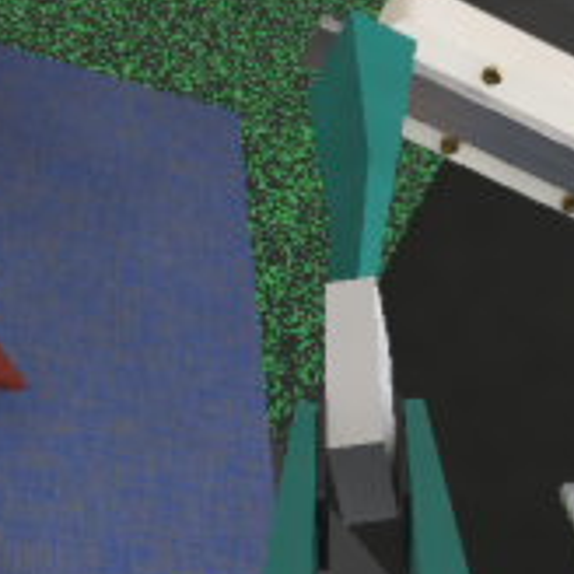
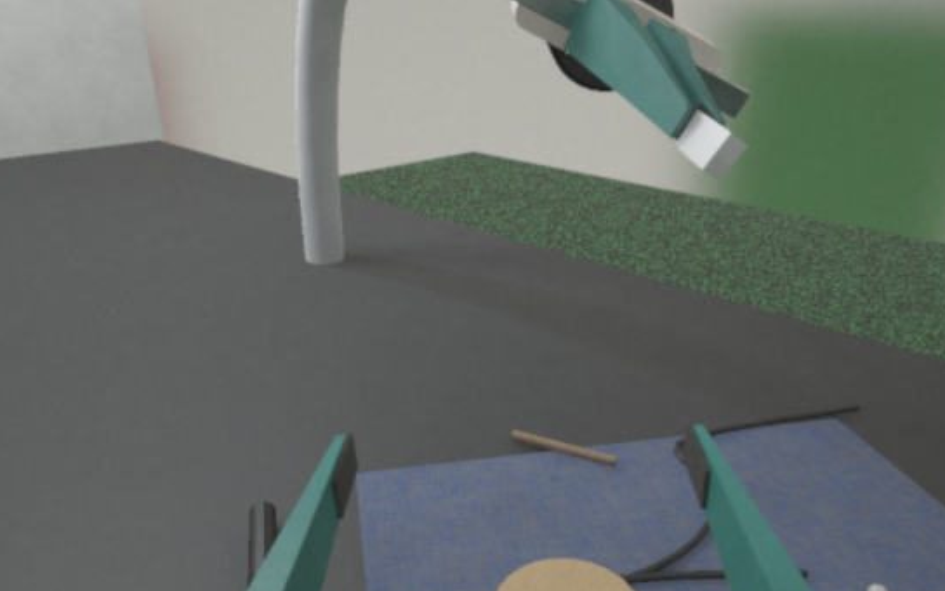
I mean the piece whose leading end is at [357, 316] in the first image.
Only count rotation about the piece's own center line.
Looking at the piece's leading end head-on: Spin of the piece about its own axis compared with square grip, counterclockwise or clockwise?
clockwise

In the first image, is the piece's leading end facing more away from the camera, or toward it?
away
